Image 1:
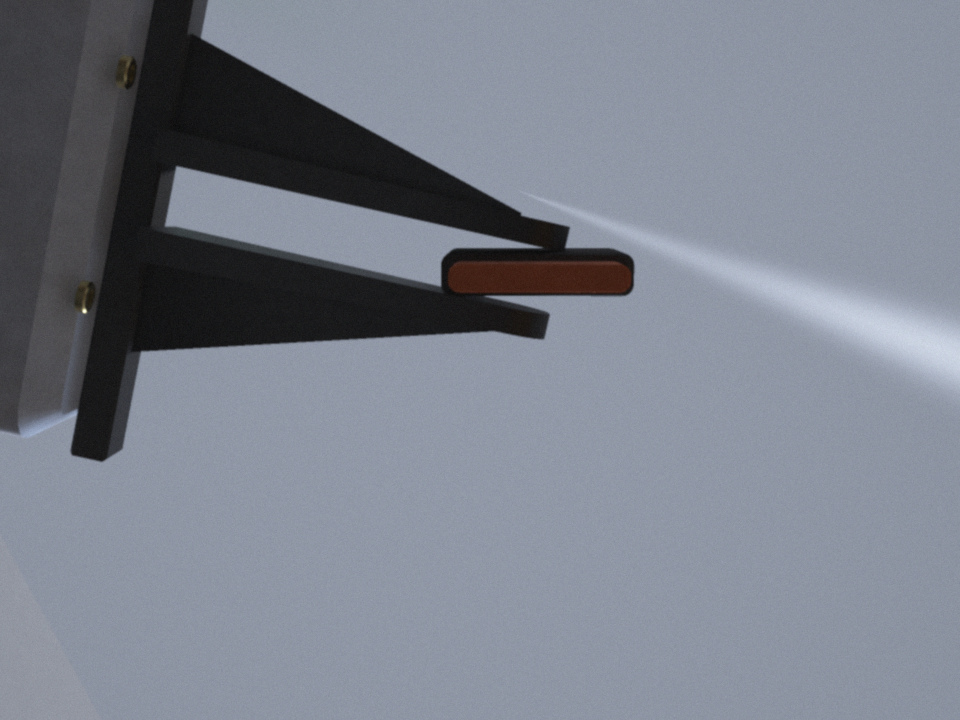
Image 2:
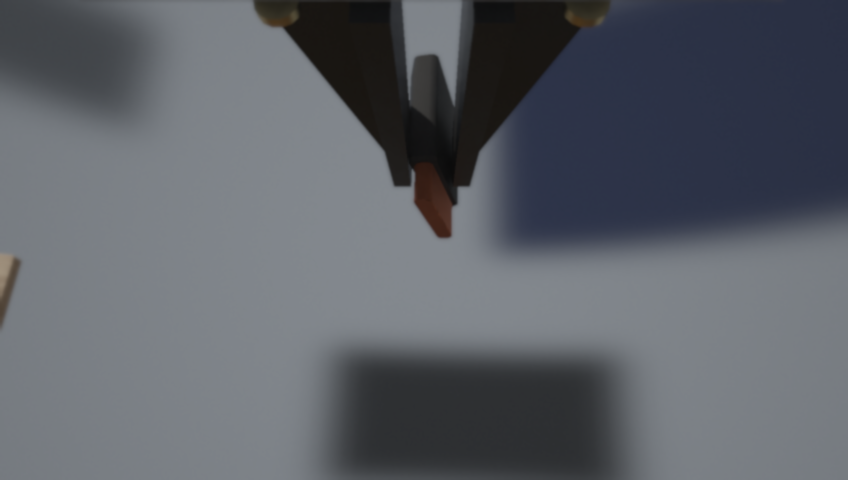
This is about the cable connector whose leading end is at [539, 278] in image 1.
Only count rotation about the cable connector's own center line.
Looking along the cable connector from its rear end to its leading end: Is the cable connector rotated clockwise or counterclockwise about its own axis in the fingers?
Clockwise
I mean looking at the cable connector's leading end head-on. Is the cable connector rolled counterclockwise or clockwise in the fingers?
Counterclockwise
